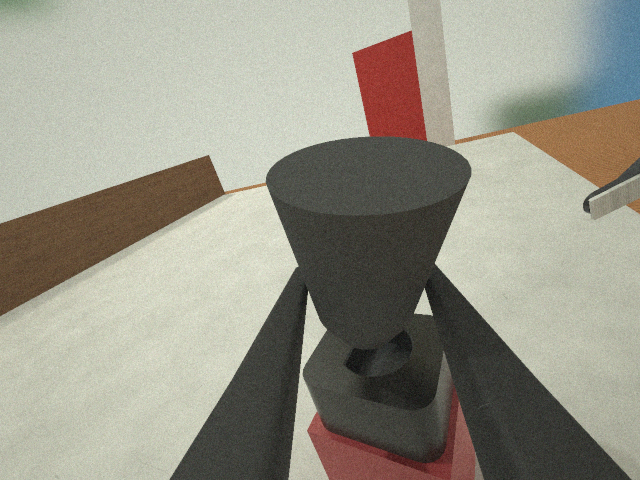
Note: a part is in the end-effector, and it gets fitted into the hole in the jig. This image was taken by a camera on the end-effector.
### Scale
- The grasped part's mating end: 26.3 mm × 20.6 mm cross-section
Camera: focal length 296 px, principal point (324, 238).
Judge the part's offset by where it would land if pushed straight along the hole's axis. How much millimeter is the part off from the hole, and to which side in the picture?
1.7 mm to the left
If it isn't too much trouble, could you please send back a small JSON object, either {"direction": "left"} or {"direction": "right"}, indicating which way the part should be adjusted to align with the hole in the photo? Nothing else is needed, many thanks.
{"direction": "right"}
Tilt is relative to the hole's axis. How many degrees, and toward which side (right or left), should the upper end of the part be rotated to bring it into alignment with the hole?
11° to the left
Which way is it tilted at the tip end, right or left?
left
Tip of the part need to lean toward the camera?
Yes
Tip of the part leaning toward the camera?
No
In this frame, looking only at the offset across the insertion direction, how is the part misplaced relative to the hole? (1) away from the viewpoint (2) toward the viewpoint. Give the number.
2
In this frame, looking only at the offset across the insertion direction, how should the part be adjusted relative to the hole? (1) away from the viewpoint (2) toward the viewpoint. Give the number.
1
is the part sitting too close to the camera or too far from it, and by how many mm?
too close to the camera, 1.1 mm
